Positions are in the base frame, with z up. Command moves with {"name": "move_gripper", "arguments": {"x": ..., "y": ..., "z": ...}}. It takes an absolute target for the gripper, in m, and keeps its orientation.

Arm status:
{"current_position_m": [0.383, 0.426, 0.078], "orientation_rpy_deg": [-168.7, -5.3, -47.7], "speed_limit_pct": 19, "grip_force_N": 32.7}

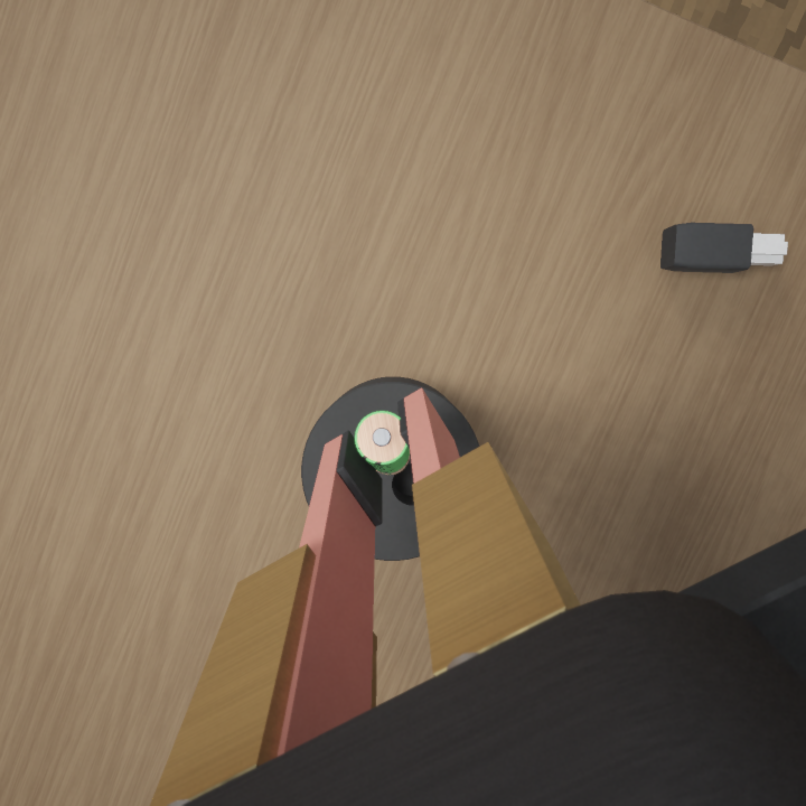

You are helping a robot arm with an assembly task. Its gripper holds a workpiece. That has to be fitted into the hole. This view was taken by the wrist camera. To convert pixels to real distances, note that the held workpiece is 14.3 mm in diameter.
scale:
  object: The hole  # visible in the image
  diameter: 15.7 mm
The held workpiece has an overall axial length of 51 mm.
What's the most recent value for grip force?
32.7 N
